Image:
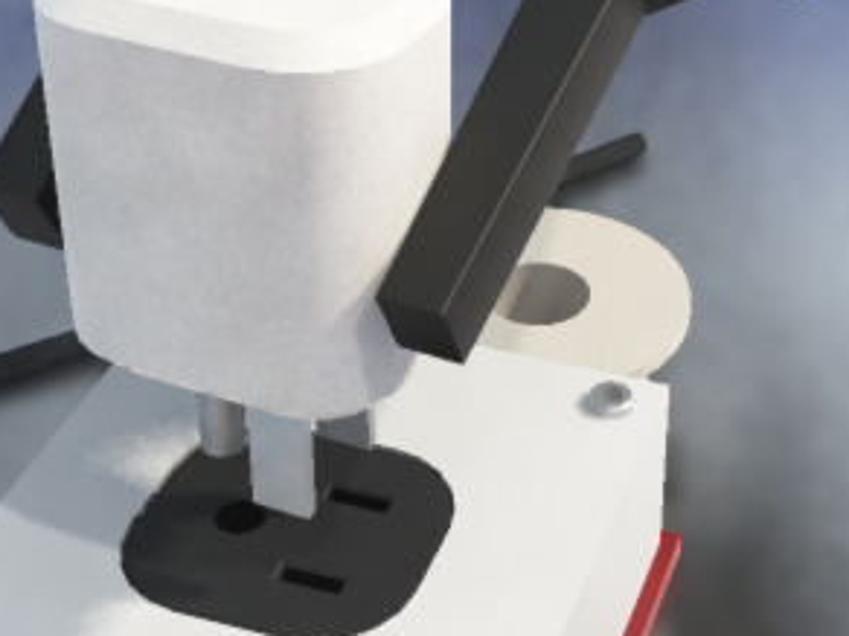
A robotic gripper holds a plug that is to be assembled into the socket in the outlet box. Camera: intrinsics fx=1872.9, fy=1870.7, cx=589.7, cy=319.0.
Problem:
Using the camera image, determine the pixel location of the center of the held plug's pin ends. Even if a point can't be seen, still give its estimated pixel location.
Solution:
(273, 461)

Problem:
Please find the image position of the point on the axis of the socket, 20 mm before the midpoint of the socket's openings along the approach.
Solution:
(274, 381)

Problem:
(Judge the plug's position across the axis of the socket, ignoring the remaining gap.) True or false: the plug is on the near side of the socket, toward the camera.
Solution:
False

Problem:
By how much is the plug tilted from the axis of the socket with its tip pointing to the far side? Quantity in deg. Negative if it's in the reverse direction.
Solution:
-5

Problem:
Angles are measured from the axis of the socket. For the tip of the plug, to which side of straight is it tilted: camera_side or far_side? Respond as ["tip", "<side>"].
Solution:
["tip", "camera_side"]

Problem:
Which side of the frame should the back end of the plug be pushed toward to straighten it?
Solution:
Left

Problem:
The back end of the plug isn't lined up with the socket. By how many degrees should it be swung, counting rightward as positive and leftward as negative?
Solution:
-2°

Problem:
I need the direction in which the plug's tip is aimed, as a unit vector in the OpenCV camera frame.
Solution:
[-0.04, 0.84, 0.54]

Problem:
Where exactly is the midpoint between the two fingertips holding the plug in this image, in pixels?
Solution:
(214, 273)

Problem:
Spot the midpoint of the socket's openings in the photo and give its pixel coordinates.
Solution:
(290, 526)

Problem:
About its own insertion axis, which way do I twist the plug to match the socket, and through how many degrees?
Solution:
Counterclockwise, through 6 degrees.

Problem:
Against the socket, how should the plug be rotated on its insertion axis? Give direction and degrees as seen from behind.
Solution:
Anticlockwise 6°

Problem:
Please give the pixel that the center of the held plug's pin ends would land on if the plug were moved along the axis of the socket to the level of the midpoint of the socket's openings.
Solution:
(279, 522)

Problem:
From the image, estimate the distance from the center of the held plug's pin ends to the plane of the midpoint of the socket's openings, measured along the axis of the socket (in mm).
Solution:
9

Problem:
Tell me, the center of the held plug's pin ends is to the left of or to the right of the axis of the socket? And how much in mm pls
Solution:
1 mm left

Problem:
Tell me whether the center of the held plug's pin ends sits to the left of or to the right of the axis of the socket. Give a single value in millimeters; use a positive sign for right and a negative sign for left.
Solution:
-1

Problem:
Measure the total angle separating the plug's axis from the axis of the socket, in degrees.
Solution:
5
